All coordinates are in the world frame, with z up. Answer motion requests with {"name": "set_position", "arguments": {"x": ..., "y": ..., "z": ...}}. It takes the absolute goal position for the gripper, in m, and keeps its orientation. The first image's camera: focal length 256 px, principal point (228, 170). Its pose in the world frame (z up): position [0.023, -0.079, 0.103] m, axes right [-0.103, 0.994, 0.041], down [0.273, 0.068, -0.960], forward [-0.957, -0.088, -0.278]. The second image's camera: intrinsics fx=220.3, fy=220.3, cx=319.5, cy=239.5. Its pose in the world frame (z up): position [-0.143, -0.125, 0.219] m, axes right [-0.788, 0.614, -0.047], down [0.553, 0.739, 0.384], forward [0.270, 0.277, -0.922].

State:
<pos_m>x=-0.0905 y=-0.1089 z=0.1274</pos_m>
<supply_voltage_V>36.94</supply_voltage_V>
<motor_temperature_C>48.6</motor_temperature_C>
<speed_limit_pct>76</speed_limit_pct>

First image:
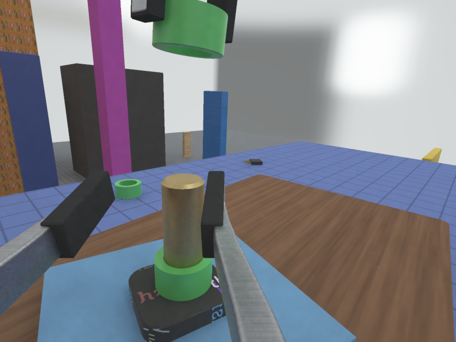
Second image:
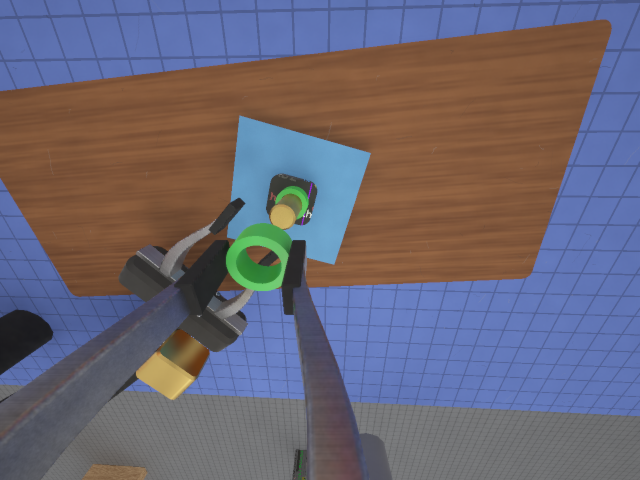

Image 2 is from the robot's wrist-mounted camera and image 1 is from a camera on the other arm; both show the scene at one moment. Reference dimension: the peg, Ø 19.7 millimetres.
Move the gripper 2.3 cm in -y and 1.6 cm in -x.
{"name": "set_position", "arguments": {"x": -0.1065, "y": -0.1319, "z": 0.1274}}
